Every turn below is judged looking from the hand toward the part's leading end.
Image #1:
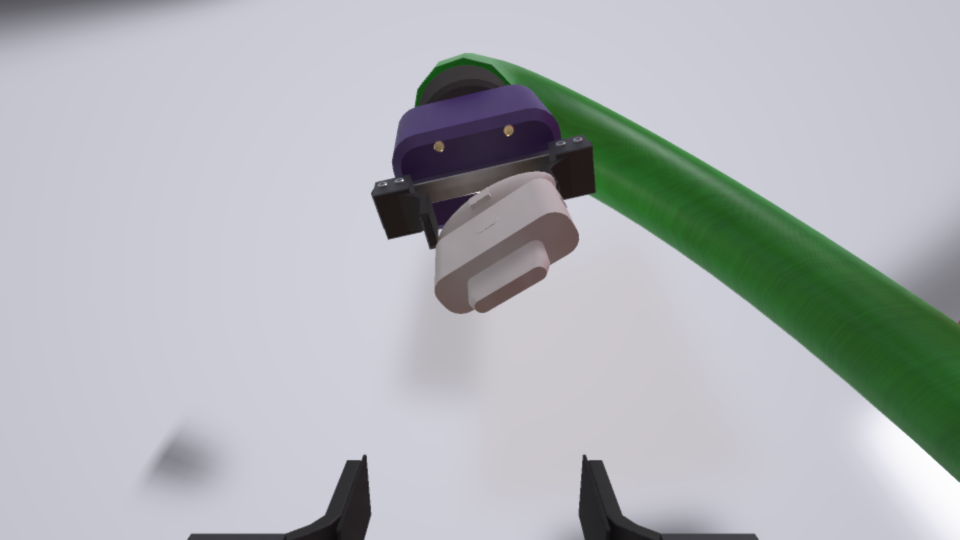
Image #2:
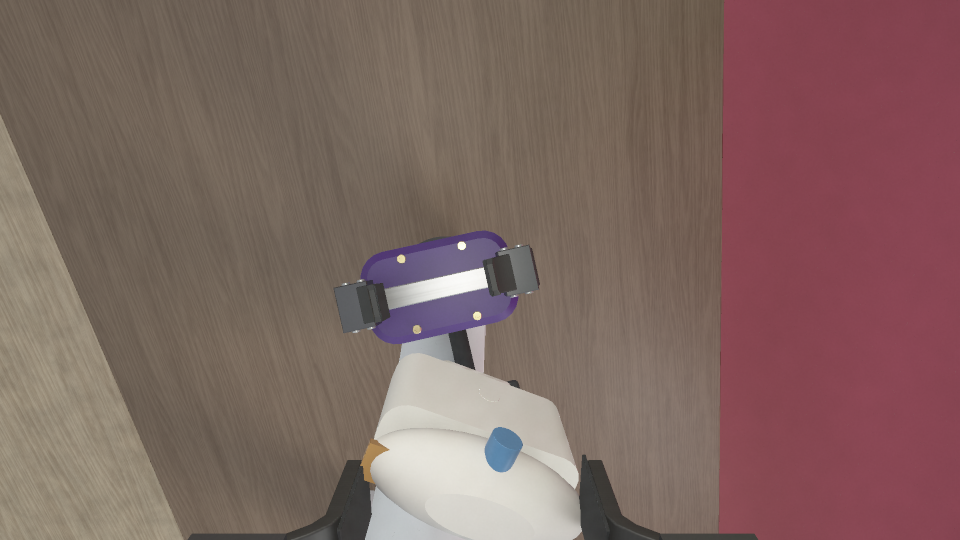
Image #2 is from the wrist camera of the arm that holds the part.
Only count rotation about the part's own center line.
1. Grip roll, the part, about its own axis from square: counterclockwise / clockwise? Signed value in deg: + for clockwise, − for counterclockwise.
+23
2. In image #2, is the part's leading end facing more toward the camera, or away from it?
away
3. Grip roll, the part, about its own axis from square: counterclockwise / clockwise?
clockwise
